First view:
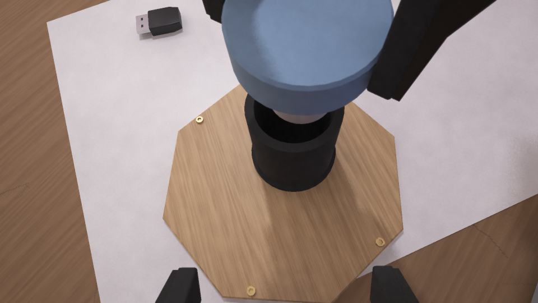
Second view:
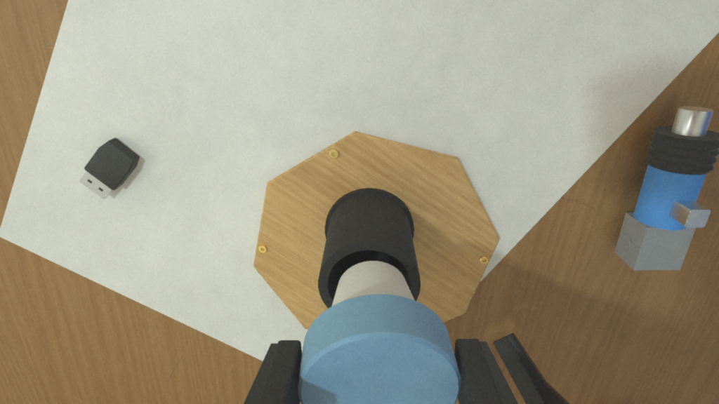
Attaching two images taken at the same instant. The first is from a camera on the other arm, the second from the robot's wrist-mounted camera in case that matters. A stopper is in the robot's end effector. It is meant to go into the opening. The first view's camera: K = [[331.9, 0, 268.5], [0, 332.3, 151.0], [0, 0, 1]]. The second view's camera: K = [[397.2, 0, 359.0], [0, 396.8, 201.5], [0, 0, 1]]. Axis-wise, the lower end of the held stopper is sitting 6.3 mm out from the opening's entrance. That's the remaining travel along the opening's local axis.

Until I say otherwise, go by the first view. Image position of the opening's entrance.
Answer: (293, 106)
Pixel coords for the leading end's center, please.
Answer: (300, 93)
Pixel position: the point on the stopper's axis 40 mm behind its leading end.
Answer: (305, 26)
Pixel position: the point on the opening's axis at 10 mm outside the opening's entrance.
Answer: (294, 93)
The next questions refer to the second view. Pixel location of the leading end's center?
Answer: (372, 288)
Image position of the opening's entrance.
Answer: (369, 286)
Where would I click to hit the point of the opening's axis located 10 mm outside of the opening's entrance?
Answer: (369, 301)
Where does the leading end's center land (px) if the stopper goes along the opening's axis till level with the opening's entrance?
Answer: (371, 279)
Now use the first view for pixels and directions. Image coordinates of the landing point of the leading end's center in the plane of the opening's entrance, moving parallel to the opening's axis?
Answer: (300, 101)
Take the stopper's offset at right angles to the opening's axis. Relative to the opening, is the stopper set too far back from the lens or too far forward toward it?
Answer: Too far back from the lens, 2.4 mm.
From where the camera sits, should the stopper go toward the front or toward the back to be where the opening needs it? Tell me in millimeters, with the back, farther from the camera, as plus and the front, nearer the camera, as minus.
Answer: -2.4 mm
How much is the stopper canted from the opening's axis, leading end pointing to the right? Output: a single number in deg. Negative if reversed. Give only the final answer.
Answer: 0
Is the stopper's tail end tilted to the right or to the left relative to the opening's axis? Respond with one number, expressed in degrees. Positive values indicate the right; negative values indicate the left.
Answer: 0
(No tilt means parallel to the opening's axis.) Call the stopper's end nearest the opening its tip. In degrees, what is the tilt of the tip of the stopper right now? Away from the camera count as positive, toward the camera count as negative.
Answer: +4°
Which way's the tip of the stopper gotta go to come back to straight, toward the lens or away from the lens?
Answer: Toward
